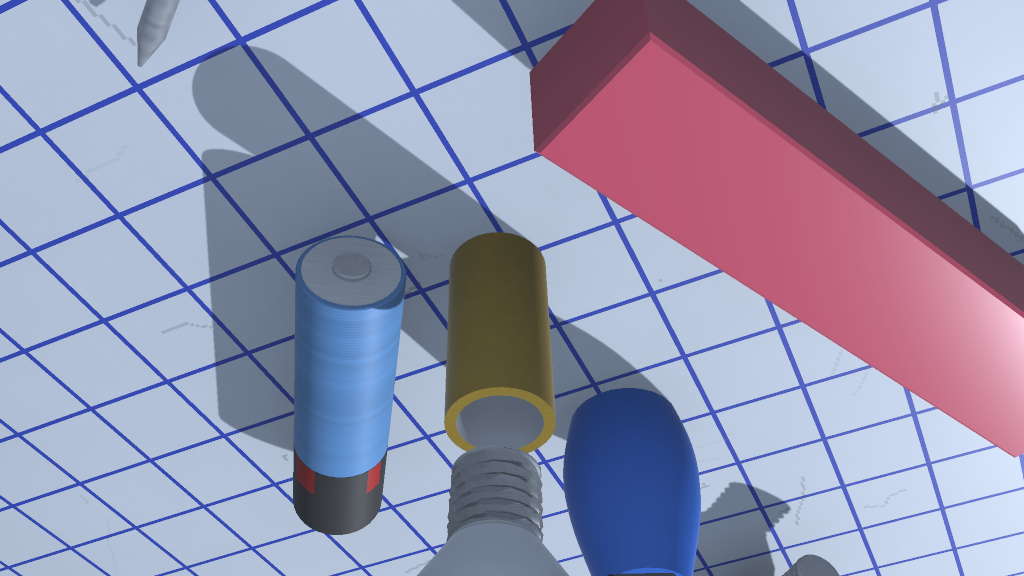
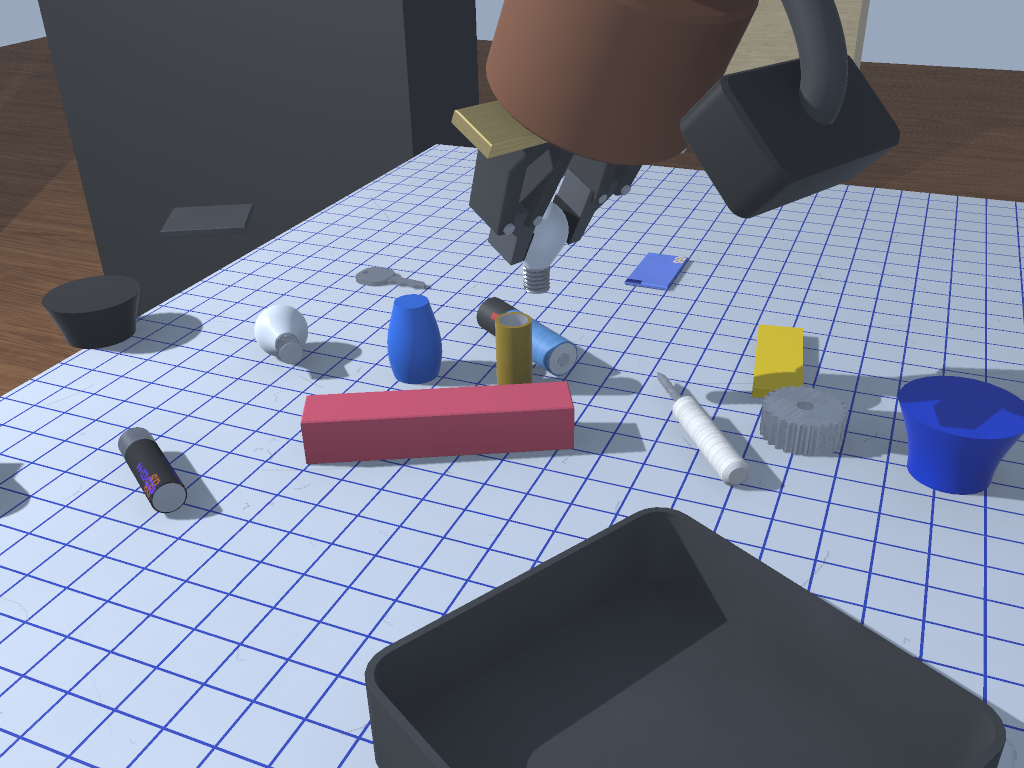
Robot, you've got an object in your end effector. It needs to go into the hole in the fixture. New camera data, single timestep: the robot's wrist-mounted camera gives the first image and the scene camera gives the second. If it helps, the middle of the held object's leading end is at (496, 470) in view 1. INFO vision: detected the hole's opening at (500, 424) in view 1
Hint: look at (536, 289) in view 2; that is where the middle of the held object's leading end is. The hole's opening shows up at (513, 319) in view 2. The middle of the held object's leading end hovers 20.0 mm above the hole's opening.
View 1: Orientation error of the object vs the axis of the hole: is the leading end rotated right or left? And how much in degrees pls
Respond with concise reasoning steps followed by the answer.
Leading end at (496, 470)
10 mm back along its center line: (494, 537)
If it were straight, that would be at (497, 537)
The difference has a component of 2.1 px left
At about 8.15 px/mm, that's 2.1 / 8.15 = 0.3 mm
Its back end leans asin(0.3 / 10) = 2° that way, so its leading end points right
Final answer: Right, 2°

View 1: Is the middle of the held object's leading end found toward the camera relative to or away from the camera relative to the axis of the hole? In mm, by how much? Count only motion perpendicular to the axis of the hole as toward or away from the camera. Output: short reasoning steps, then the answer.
View 1: leading end at (496, 470), hole at (500, 424)
View 2: leading end at (536, 289), hole at (513, 319)
Let g be the gap along the axis, d the offset away from view 1's camera, and s the offset to the right in view 1
s ≈ -0.6 mm
In view 1 it looks 6.0 mm out along the axis: 0.78 g + 0.63 d = 6.0
In view 2 it looks 10.5 mm across the axis (right is positive): -0.67 d - 0.74 s = 10.5
Solving: g = 19.8 mm, d = -15.0 mm
Final answer: Toward, 15.0 mm

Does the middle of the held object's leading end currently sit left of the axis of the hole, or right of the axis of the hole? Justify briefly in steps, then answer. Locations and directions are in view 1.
Leading end at (496, 470), hole at (500, 424)
Gap along the axis ≈ 20.0 mm
Pushed straight in, it lands at (495, 357)
Its miss has a component of 4.1 px left
Scale that way ≈ 6.73 px/mm
Offset = 4.1 / 6.73 = 0.6 mm
Final answer: Left
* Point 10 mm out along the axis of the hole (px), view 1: (500, 477)
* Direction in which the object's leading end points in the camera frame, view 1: [0.01, -0.69, 0.73]
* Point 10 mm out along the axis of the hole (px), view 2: (513, 300)
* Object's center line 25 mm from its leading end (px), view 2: (537, 235)
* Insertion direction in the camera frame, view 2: [0.02, 0.87, 0.49]
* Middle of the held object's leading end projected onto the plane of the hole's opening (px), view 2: (536, 329)

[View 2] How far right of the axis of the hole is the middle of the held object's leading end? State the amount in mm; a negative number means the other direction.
10.7

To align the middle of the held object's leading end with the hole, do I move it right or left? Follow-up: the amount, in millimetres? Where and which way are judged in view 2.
Left, 10.7 mm
